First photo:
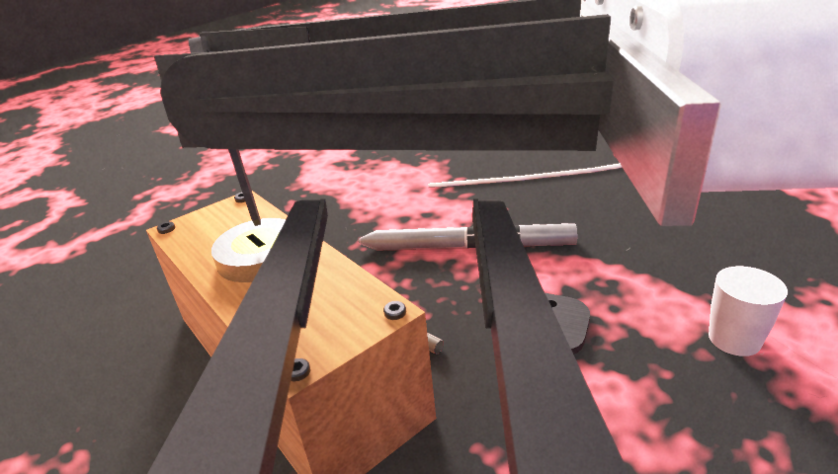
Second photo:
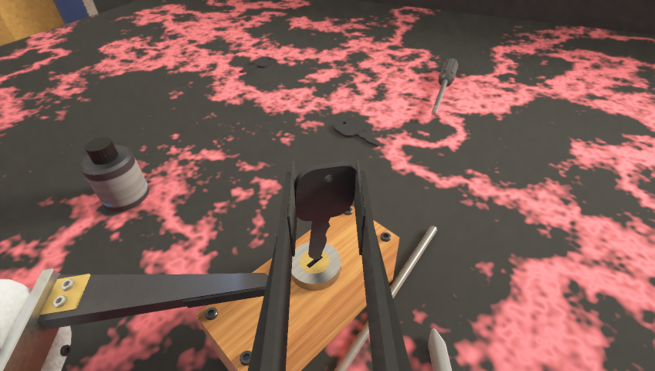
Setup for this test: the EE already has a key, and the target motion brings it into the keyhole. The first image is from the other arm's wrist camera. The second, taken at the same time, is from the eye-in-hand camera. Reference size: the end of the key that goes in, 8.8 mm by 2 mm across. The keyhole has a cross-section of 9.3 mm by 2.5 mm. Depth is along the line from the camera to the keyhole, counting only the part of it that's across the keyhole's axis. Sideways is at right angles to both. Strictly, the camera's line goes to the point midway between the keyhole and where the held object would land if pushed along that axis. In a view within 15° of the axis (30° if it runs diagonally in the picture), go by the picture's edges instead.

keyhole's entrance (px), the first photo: (255, 240)
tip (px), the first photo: (258, 224)
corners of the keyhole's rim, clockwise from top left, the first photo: (245, 236), (252, 233), (266, 244), (258, 247)
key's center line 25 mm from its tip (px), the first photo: (232, 145)
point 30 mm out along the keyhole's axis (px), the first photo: (229, 150)
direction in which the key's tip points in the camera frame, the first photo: [0.18, 0.90, 0.39]
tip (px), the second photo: (316, 257)
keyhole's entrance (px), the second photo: (314, 261)
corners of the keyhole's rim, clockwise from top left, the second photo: (306, 265), (319, 254), (323, 257), (309, 268)
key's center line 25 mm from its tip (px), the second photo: (321, 219)
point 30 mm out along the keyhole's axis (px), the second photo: (311, 221)
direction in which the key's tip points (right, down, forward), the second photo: [-0.11, 0.81, 0.58]
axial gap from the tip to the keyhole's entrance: 4.9 mm
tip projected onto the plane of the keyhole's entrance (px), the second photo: (317, 263)
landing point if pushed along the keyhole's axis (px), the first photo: (262, 237)

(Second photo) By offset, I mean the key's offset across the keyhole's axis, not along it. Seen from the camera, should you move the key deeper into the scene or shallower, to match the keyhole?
Deeper

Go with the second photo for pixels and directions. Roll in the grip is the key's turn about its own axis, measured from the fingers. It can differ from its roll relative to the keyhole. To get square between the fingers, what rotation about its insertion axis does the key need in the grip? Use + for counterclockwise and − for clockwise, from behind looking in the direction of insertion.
-21°

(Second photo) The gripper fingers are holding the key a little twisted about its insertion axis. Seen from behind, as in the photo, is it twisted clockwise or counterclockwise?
Counterclockwise

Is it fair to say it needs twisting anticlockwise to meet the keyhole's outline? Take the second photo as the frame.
Yes

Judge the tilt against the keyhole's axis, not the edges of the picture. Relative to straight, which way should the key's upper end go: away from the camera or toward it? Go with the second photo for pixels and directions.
Its upper end should go toward the camera.

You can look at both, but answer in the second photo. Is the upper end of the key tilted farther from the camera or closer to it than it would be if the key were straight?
farther

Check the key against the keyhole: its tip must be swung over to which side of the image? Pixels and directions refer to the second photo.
Right

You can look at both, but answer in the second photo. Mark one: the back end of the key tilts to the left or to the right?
right
